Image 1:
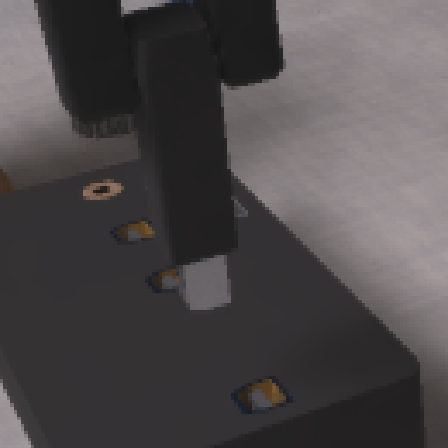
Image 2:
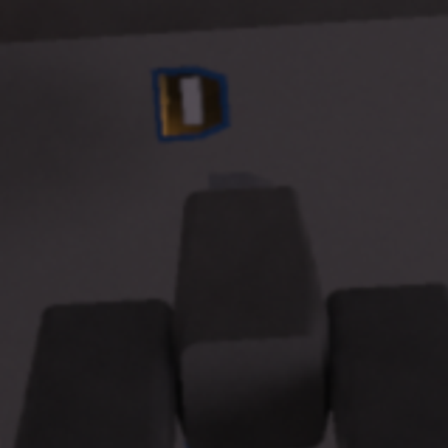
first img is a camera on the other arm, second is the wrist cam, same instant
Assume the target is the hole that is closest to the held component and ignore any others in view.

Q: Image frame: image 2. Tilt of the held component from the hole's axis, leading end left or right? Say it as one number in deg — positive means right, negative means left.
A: 0
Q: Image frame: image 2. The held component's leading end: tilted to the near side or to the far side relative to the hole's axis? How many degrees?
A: Far side, 11 degrees
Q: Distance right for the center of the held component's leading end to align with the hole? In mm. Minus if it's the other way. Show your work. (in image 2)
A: Leading end at [242, 205], hole at [191, 103]
Gap along the axis ≈ 22.0 mm
Pushed straight in, it lands at [239, 128]
Its miss has a component of 47.4 px right
Scale that way ≈ 7.7 px/mm
Offset = 47.4 / 7.7 = 6.2 mm
Answer: -6.2
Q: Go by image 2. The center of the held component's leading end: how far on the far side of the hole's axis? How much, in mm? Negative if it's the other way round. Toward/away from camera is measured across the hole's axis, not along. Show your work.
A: Image 2: leading end at [242, 205], hole at [191, 103]
Image 1: leading end at [203, 295], hole at [260, 395]
Let g be the gap along the axis, d the offset away from image 2's camera, and s the offset to the right in image 2
s ≈ 6.2 mm
In image 2 it looks 11.5 mm out along the axis: 0.38 g + 0.92 d - 0.04 s = 11.5
In image 1 it looks 19.4 mm out along the axis: 0.83 g + 0.55 d - 0.12 s = 19.4
Solving: g = 21.8 mm, d = 3.8 mm
Answer: 3.8
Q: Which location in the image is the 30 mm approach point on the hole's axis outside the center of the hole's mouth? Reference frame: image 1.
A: [235, 256]
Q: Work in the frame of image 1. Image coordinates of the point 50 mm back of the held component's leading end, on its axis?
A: [167, 43]
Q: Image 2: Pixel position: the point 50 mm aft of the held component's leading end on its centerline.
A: [252, 377]
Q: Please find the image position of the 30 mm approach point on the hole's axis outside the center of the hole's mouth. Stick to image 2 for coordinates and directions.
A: [186, 209]
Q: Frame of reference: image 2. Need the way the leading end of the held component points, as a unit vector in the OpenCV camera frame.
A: [-0.06, -0.15, 0.99]
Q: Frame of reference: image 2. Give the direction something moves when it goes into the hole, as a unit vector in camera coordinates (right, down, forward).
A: [-0.06, -0.34, 0.94]
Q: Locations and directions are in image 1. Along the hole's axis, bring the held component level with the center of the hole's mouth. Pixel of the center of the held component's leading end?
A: [223, 395]
